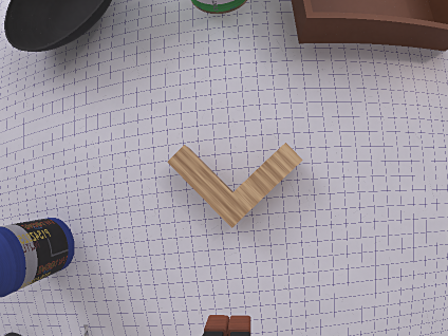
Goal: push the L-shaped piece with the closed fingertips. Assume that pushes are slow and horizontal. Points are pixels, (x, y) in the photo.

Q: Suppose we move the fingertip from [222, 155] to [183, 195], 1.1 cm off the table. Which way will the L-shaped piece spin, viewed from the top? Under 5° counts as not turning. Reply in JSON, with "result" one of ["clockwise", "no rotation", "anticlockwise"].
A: {"result": "anticlockwise"}
